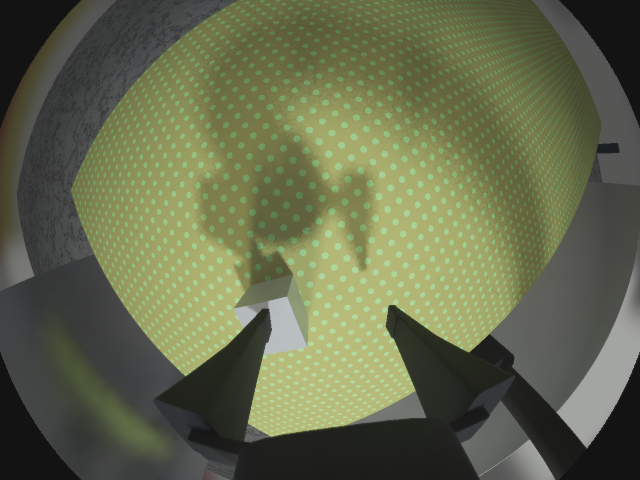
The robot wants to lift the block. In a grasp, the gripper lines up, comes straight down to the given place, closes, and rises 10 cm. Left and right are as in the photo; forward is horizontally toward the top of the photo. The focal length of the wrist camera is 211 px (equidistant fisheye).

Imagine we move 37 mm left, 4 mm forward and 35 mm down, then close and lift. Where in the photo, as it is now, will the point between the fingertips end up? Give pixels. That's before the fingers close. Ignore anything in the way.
[285, 294]

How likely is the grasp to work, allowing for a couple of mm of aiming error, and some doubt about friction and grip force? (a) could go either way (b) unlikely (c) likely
c
